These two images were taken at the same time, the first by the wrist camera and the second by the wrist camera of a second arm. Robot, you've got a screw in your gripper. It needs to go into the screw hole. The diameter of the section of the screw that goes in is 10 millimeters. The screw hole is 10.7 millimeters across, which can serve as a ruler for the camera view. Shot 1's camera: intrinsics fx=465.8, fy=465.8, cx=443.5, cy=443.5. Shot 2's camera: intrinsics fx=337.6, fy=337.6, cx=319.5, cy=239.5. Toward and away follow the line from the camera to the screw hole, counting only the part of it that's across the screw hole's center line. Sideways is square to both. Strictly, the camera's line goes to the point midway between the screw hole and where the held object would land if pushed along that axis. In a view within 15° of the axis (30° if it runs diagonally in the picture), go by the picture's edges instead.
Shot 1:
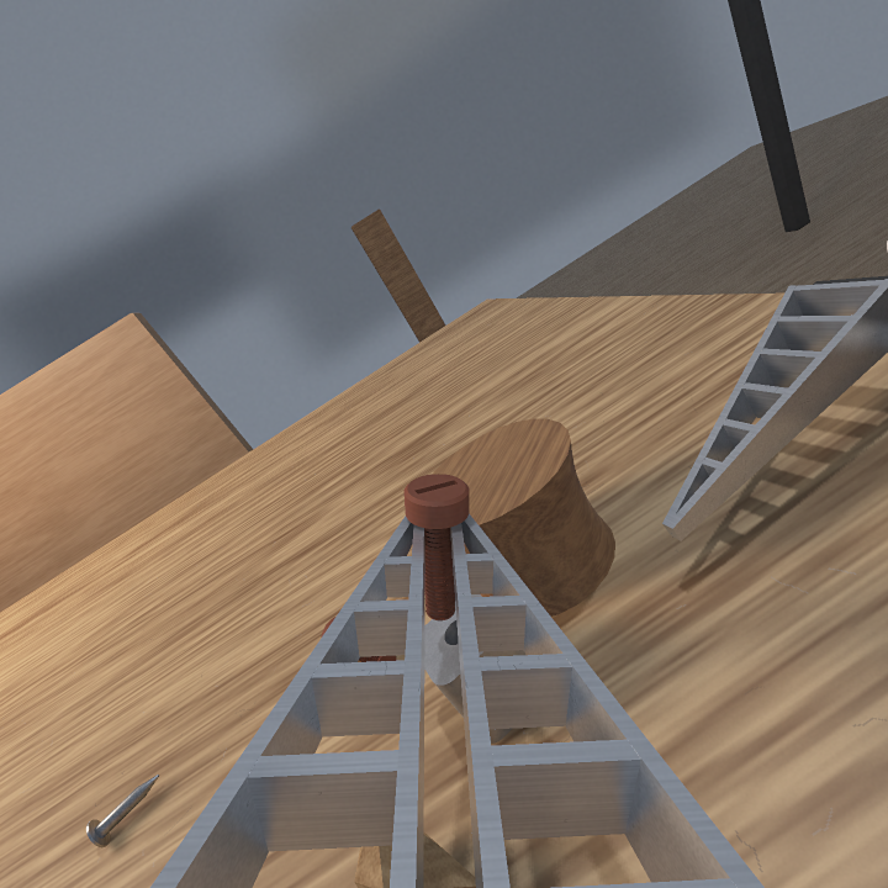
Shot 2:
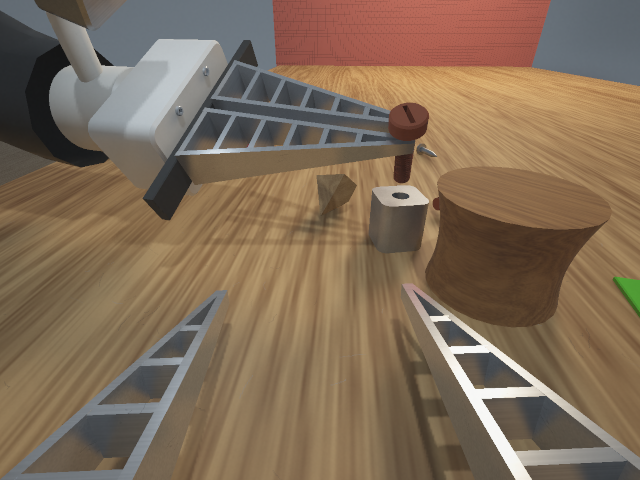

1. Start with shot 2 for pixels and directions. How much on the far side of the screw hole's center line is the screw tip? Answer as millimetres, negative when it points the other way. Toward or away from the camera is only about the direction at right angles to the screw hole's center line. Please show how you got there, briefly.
Shot 2: bottom at [401, 177], screw hole at [400, 195]
Shot 1: bottom at [440, 610], screw hole at [458, 631]
Let g be the gap along the axis, d the offset away from shot 2's camera, and s the offset to the right in shot 2
s ≈ -0.9 mm
In shot 2 it looks 10.7 mm out along the axis: 0.92 g + 0.39 d = 10.7
In shot 1 it looks -0.4 mm across the axis (right is positive): -0.93 d + 0.37 s = -0.4
Solving: g = 11.6 mm, d = 0.1 mm
Answer: 0.1
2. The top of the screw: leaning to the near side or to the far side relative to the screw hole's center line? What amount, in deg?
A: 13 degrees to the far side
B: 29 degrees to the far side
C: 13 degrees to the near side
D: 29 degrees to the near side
D
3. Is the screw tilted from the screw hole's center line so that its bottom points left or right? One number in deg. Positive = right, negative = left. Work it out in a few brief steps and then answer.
Bottom at [401, 177]
30 mm back along its center line: [406, 139]
If it were straight, that would be at [408, 125]
The difference has a component of 0.5 px left
At about 1.91 px/mm, that's 0.5 / 1.91 = 0.3 mm
Its top leans asin(0.3 / 30) = 1° that way, so its bottom points right
Answer: 1
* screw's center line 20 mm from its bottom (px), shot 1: [438, 560]
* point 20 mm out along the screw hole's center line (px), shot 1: [427, 591]
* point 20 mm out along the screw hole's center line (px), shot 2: [404, 164]
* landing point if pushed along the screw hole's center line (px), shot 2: [399, 195]
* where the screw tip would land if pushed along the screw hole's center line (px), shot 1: [457, 633]
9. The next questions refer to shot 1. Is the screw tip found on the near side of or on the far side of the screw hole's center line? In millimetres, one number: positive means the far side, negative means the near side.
-0.8
